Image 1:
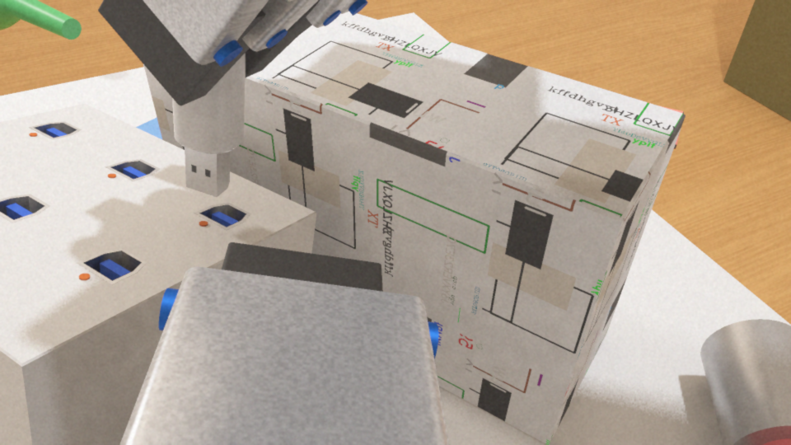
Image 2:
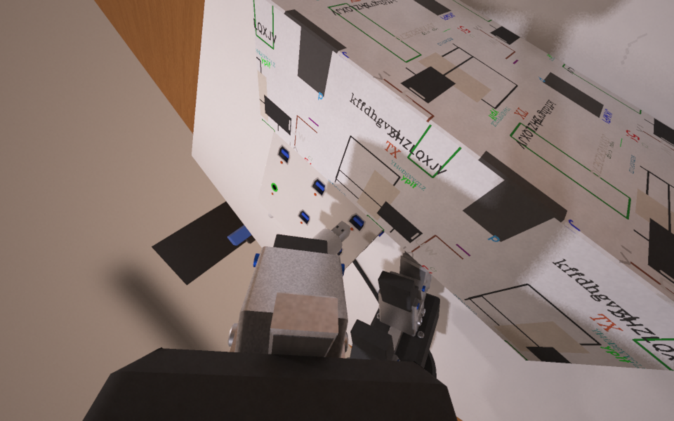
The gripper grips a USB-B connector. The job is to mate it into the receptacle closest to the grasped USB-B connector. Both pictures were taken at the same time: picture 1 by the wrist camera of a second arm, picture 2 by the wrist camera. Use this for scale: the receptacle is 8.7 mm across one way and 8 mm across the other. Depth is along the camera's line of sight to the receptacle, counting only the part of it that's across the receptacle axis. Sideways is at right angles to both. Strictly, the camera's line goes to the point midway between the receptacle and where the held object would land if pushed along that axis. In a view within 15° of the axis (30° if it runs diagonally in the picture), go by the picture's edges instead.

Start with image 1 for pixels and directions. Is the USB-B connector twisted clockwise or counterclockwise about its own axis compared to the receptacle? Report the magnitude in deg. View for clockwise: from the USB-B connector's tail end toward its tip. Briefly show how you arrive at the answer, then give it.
Across its tip, its midline runs from [195, 180] to [225, 190]
Matched to the receptacle, that would run from [198, 179] to [223, 192]
So it's rolled about 13° counterclockwise
So: counterclockwise, 13°
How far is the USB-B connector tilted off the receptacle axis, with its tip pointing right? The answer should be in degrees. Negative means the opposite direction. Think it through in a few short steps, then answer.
Tip at [210, 185]
20 mm back along its center line: [209, 105]
If it were straight, that would be at [213, 102]
The difference has a component of 4.2 px left
At about 4.86 px/mm, that's 4.2 / 4.86 = 0.9 mm
Its tail end leans asin(0.9 / 20) = 3° that way, so its tip points right
So: 3
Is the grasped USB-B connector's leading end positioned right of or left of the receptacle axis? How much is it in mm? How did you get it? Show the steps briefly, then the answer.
Tip at [210, 185], receptacle at [225, 214]
Gap along the axis ≈ 7.4 mm
Pushed straight in, it lands at [209, 213]
Its miss has a component of 15.6 px left
Scale that way ≈ 4.4 px/mm
Offset = 15.6 / 4.4 = 3.5 mm
So: left, 3.5 mm
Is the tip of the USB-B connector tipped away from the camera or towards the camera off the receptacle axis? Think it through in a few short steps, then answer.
If it were straight, the USB-B connector would be seen about 63° from end-on
It's seen about 58° from end-on
Its tail end leans 63 - 58 = 5° towards the camera, so its tip points away from the camera
So: away
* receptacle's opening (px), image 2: [357, 222]
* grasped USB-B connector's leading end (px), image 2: [344, 227]
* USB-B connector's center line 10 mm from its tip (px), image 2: [334, 237]
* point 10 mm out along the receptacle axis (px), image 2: [347, 230]
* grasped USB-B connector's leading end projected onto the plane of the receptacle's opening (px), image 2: [352, 221]
